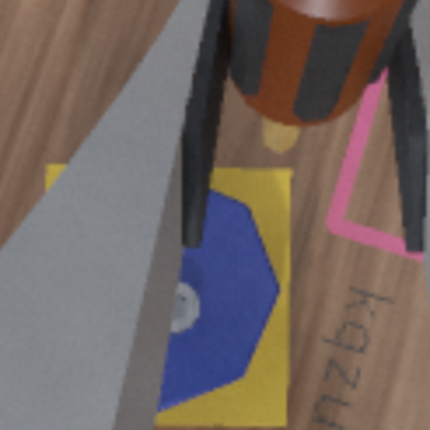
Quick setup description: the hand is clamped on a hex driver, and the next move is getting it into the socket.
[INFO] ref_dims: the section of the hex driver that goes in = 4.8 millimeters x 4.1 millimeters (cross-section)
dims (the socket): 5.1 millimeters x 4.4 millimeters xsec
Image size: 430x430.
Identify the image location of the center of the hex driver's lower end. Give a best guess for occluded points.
(279, 136)

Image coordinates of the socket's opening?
(174, 306)

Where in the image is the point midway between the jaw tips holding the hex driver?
(307, 19)

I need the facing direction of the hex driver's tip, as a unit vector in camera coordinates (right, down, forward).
[-0.06, 0.33, 0.94]

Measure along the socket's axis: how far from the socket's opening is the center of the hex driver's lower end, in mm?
Hard to tell from nearly end-on: probably 64 to 94 mm. A look from the side would help.

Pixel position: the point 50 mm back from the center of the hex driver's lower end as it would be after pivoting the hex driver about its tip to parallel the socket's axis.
(297, 49)

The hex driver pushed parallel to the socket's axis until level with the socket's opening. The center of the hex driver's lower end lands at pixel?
(261, 215)

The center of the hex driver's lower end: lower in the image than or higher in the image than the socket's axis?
Higher

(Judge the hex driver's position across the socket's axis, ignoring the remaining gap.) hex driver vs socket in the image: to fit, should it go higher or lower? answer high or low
low

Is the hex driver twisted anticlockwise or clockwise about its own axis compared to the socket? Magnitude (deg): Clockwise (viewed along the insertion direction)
Hard to tell from this view: somewhere between 16 deg clockwise and 15 deg anticlockwise. I'd look again from closer, or from another side.
